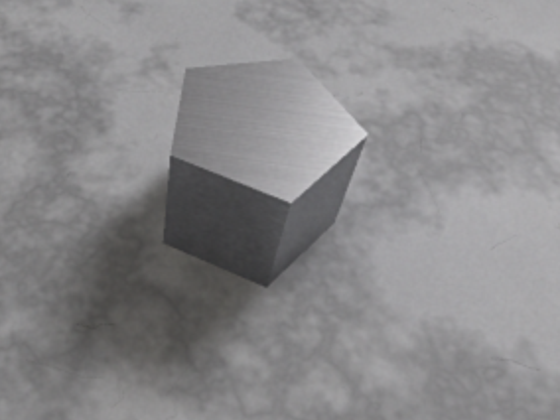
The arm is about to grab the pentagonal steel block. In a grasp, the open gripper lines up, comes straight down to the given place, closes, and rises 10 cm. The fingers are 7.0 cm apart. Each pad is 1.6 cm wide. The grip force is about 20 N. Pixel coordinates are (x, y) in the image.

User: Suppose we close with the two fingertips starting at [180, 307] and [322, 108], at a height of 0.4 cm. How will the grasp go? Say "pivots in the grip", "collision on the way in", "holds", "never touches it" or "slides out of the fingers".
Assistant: holds
